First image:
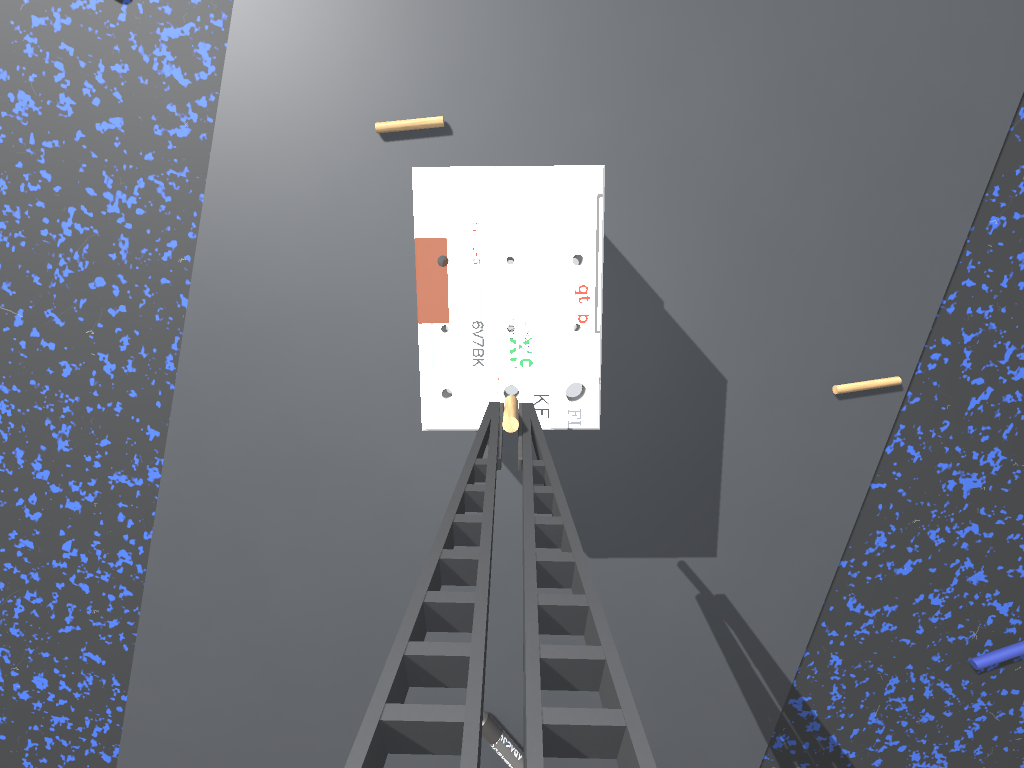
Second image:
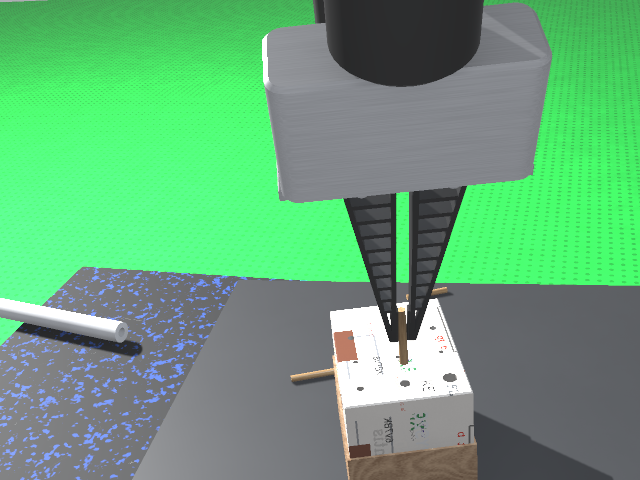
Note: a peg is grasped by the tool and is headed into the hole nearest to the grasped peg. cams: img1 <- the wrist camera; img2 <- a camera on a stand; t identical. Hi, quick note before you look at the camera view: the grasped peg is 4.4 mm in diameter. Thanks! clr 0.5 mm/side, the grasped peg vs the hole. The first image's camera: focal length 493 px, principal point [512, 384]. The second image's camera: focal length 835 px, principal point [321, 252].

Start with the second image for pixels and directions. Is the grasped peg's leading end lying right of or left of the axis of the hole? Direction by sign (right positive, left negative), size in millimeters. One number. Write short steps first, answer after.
Tip at [404, 362], hole at [405, 383]
Gap along the axis ≈ 13.2 mm
Pushed straight in, it lands at [405, 383]
Its miss has a component of 0.0 px right
Scale that way ≈ 1.98 px/mm
Offset = 0.0 / 1.98 = 0.0 mm
=> 0.0
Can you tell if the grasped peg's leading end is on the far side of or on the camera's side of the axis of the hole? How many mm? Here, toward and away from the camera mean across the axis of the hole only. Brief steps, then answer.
Tip at [404, 362], hole at [405, 383]
Gap along the axis ≈ 13.2 mm
Pushed straight in, it lands at [405, 383]
Its miss has a component of 0.4 px towards the camera
Scale that way ≈ 1.22 px/mm
Offset = 0.4 / 1.22 = 0.3 mm
=> Camera's side, 0.3 mm
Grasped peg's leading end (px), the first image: [511, 401]
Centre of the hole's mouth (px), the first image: [511, 393]
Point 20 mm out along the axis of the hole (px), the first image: [511, 404]
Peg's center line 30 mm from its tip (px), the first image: [510, 423]
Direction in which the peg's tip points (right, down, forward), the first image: [0.00, -0.16, 0.99]
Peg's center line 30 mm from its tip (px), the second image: [401, 312]
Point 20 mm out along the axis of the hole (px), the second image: [403, 350]
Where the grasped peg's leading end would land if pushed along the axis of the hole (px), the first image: [511, 394]
